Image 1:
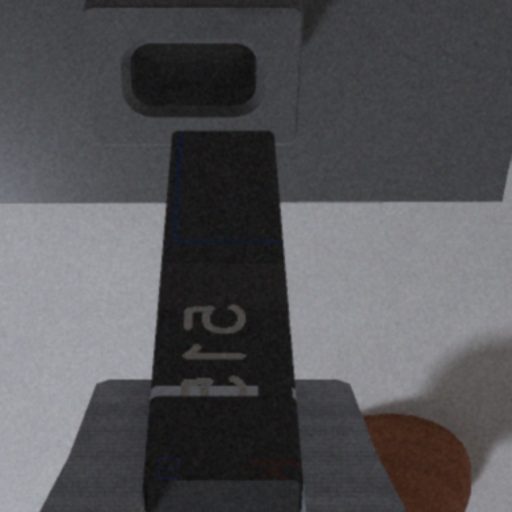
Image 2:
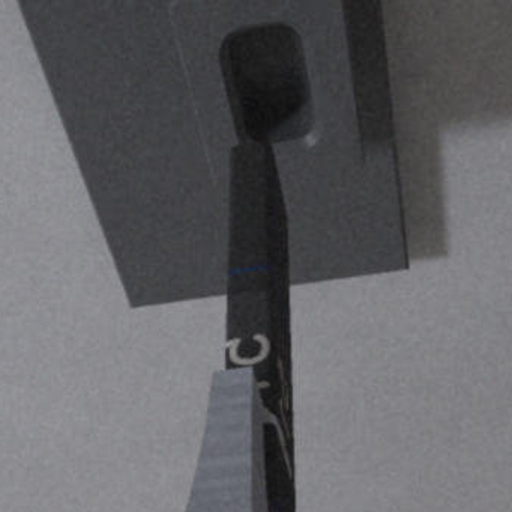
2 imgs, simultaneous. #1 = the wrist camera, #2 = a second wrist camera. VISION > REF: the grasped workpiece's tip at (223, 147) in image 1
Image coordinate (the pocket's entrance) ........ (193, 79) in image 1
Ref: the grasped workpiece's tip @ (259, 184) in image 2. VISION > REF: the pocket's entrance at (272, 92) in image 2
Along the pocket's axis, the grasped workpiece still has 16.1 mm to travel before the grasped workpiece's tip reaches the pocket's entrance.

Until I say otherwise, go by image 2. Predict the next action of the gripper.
Move the grasped workpiece 2.2 mm right and 4.9 mm to the near side. Then guide it straight in.
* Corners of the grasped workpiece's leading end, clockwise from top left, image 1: (171, 129), (274, 129), (273, 164), (172, 164)
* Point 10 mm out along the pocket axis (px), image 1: (192, 109)
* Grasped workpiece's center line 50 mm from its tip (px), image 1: (223, 391)
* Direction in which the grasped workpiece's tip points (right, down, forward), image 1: [0.00, -0.56, 0.83]
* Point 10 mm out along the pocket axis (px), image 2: (273, 131)
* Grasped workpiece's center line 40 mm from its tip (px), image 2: (260, 381)
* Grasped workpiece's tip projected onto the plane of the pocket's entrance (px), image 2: (259, 119)
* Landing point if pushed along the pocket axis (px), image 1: (221, 95)
